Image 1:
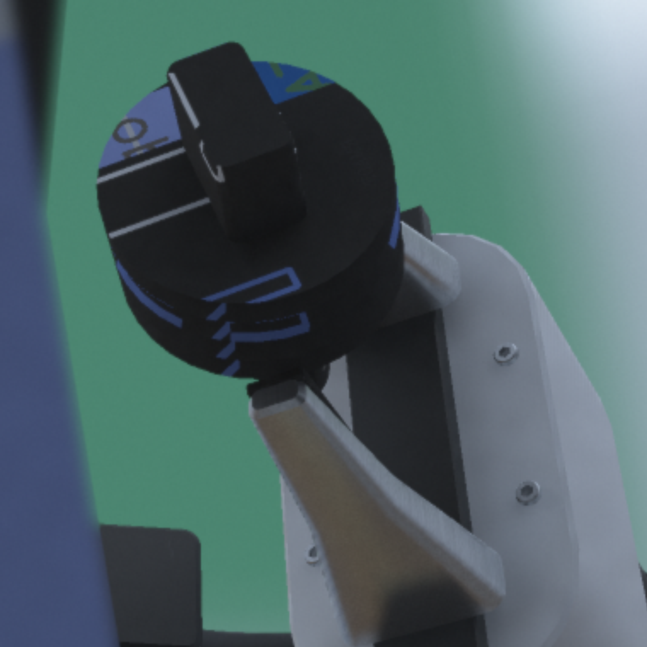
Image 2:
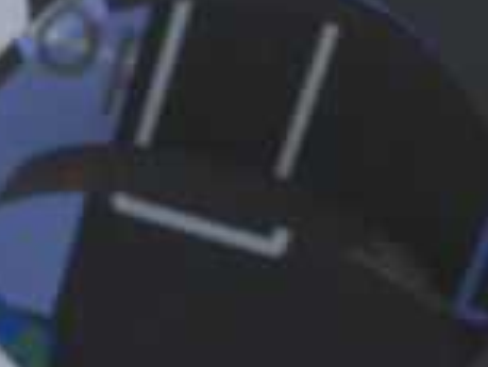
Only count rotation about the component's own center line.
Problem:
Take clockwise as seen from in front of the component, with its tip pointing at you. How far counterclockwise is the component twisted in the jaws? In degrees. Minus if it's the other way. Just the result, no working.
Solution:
17

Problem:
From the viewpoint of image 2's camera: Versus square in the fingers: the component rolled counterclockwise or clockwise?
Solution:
clockwise

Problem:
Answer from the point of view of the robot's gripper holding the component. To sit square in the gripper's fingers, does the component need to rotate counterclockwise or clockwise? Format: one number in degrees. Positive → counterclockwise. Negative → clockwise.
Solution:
17

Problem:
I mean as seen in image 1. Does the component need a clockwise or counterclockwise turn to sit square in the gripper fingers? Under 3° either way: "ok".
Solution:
clockwise
